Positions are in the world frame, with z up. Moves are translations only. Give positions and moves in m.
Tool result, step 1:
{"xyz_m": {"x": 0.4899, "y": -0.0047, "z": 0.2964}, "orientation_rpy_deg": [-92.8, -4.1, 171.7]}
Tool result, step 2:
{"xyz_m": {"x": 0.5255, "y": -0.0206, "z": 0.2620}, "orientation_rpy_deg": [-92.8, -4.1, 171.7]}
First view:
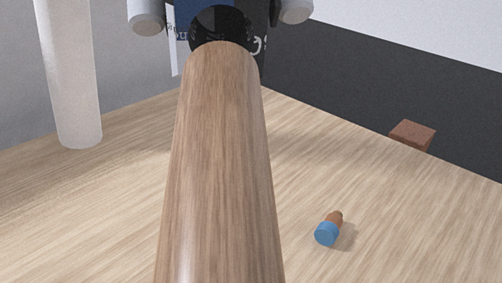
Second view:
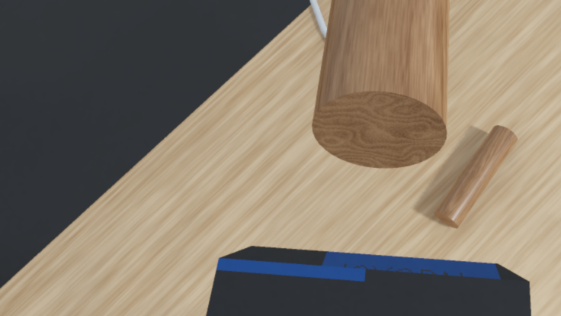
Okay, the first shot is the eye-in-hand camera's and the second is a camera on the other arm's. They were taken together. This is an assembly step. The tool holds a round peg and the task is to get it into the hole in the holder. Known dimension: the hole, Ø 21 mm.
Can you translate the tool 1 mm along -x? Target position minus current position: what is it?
{"x": -0.0010, "y": 0.0000, "z": 0.0000}
